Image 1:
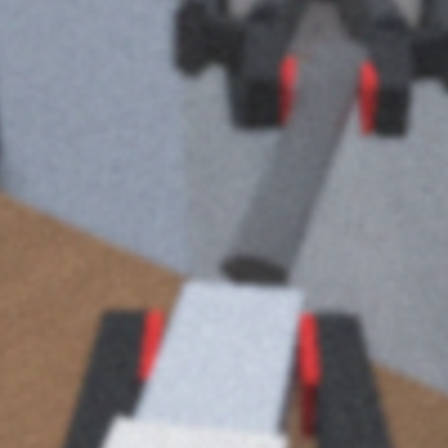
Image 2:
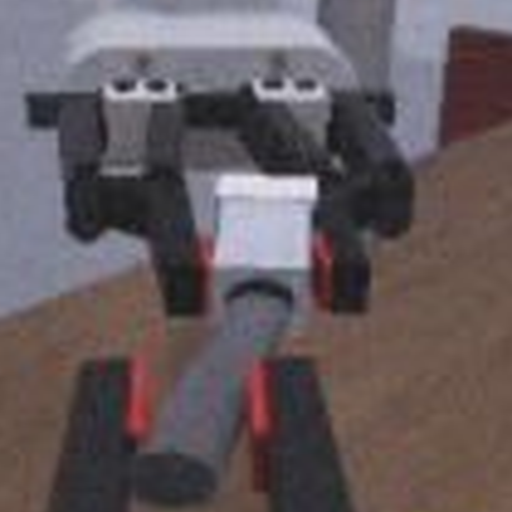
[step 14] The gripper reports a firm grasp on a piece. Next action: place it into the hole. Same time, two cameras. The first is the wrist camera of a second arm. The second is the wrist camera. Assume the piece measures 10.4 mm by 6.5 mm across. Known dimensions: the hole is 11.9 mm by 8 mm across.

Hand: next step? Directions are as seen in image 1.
Swing the piece's rear end 4° to the left and 9° further from the camera, pivoting on its tip. Shift the piece 2.0 mm further from the camera. Then guide it straight in.
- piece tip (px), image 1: (254, 274)
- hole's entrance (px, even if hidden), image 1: (243, 324)
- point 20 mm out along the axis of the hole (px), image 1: (262, 256)
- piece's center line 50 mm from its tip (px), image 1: (322, 108)
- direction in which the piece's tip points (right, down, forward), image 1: [-0.26, 0.58, -0.77]
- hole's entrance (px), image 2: (260, 301)
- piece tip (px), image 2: (258, 314)
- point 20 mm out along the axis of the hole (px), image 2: (256, 351)
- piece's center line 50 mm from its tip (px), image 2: (203, 418)
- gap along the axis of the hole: 10.8 mm
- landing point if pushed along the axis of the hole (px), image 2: (260, 289)
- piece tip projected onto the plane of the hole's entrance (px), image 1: (243, 311)
